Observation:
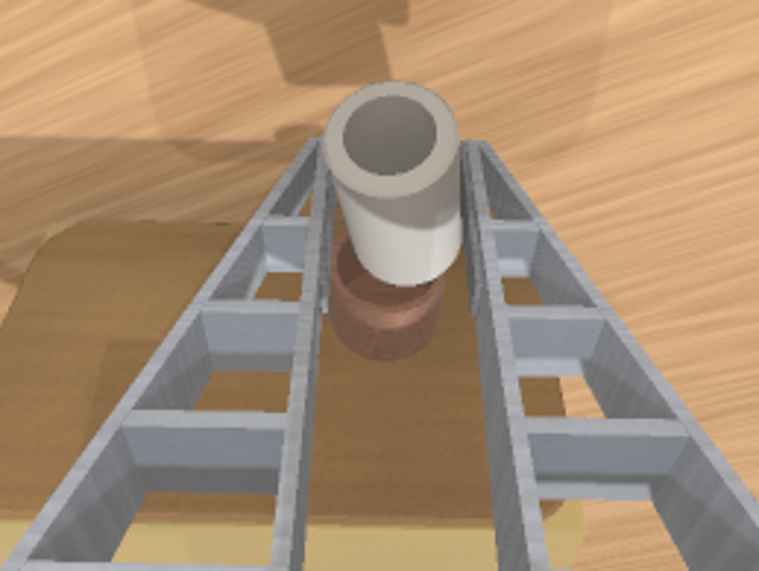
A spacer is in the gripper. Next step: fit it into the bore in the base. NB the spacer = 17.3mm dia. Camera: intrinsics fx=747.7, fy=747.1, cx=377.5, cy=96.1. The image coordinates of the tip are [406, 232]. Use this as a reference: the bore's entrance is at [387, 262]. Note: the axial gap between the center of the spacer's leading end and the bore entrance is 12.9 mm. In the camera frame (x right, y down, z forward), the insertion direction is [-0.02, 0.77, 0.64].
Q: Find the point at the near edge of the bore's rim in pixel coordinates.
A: [384, 305]

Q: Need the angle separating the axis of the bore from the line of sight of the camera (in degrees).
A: 37.9

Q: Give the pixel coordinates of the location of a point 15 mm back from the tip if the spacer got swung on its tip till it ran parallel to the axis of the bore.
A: [411, 165]

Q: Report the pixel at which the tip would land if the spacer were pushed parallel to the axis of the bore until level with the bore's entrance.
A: [403, 282]

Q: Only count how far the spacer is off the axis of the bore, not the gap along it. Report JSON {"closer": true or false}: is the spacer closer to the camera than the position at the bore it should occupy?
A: {"closer": true}

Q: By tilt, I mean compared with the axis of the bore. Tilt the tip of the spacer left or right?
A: Left

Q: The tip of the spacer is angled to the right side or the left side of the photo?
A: It is angled to the right side.

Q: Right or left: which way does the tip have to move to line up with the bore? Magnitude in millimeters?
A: 3.0 mm left

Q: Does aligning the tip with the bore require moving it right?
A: No

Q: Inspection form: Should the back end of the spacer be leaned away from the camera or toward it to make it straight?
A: The back end should be leaned 15.7° away from the camera.

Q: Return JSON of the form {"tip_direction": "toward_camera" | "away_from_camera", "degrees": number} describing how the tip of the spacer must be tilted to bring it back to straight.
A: {"tip_direction": "toward_camera", "degrees": 15.7}

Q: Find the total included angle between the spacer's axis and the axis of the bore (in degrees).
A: 16.9
